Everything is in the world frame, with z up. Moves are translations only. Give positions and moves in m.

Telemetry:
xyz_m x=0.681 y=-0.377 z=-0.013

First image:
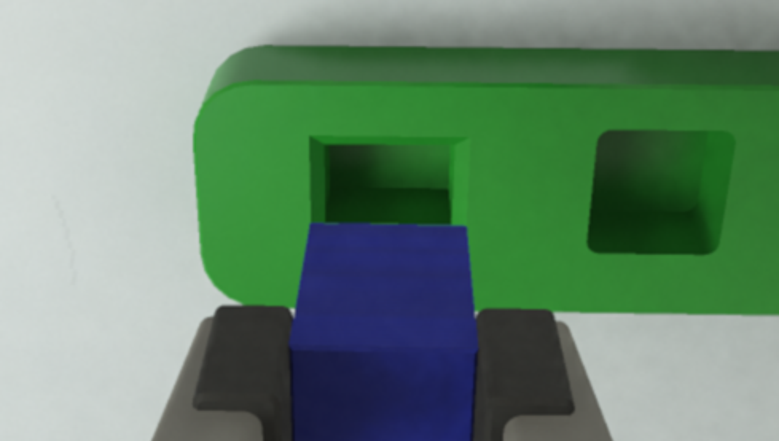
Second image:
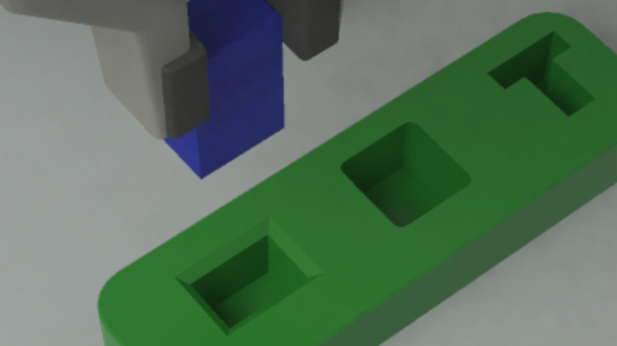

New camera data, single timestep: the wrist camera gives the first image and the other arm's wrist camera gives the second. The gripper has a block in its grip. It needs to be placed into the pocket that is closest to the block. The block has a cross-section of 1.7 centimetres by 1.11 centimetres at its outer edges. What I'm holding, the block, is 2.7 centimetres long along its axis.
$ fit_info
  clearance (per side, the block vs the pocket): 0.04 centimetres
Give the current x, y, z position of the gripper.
x=0.681 y=-0.377 z=-0.013
